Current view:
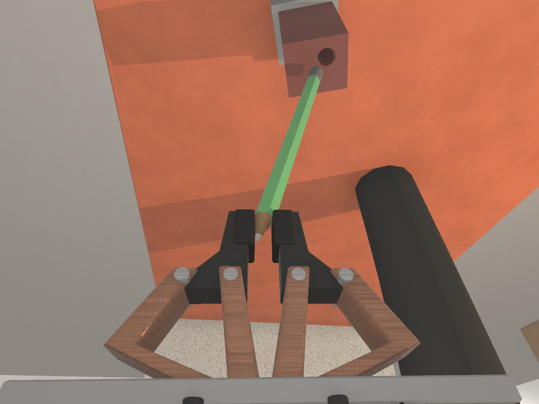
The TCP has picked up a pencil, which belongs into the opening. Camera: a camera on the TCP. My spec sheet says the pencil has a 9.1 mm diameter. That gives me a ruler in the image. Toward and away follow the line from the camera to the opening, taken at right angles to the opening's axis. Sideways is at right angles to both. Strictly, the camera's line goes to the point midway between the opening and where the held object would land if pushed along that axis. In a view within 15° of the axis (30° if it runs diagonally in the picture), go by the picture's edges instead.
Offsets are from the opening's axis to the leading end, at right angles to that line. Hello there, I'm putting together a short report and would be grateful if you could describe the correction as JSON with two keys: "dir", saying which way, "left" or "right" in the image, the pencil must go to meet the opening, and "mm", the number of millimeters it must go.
{"dir": "right", "mm": 9}
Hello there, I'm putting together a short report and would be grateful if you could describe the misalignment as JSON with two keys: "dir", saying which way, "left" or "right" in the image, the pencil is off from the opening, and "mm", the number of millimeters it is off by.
{"dir": "left", "mm": 9}
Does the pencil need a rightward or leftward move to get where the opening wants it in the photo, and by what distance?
Rightward, 9 mm
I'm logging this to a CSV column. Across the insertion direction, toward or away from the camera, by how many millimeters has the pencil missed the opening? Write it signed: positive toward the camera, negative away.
-5
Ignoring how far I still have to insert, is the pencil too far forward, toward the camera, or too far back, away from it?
It's too far back.
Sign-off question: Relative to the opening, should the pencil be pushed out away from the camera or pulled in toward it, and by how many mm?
In toward the camera, 5 mm
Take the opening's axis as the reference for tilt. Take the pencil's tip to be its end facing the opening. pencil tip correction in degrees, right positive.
-15
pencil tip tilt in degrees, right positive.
15
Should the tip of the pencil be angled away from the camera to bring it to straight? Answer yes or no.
no
